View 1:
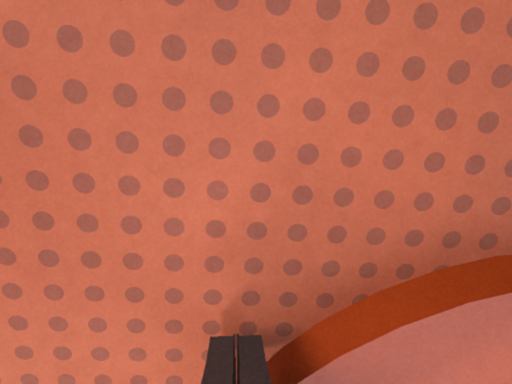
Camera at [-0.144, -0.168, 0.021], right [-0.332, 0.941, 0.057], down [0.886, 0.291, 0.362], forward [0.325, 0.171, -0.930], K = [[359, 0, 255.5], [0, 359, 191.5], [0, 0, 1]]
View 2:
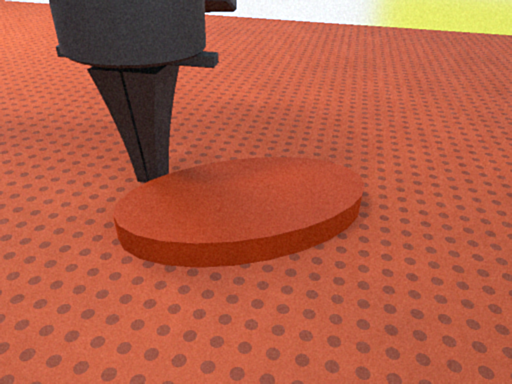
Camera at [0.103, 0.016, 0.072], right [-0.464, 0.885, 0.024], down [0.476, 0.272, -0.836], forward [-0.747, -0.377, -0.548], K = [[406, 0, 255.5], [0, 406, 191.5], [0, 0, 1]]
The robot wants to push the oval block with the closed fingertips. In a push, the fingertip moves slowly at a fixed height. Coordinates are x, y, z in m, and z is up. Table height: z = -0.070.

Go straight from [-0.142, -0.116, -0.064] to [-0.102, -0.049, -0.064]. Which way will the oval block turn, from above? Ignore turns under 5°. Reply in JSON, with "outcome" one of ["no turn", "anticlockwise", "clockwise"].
{"outcome": "clockwise"}
